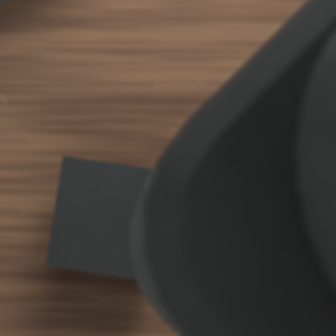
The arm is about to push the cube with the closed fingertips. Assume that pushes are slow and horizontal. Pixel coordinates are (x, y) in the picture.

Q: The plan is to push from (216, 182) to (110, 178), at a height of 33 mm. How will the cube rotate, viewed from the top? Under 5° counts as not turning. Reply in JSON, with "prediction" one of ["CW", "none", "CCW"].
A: {"prediction": "CCW"}

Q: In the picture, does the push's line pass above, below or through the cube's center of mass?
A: Above it

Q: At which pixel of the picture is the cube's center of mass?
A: (108, 220)

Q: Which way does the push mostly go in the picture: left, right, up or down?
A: left
